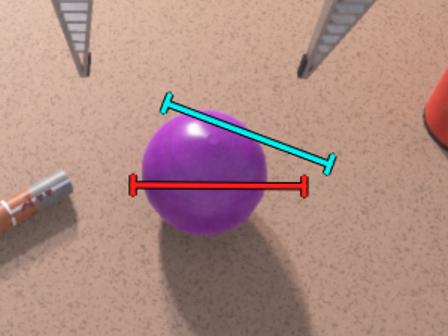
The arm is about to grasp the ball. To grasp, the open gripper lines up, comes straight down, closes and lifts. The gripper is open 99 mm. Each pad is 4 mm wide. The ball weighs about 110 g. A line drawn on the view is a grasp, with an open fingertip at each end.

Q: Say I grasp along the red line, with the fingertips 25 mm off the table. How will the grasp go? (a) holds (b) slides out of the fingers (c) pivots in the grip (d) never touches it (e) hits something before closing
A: a
